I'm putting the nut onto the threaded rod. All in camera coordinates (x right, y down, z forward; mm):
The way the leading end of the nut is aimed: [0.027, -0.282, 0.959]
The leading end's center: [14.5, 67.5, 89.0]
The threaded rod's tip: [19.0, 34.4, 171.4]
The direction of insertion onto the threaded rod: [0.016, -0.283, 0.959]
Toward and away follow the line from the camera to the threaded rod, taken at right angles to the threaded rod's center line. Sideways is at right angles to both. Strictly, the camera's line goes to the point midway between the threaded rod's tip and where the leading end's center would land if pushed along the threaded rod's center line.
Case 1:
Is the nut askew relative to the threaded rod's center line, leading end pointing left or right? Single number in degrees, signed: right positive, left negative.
1

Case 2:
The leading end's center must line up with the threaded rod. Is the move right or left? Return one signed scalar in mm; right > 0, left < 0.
5

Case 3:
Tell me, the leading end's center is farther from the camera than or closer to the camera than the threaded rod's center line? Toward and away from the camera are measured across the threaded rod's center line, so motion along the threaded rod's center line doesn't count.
Farther
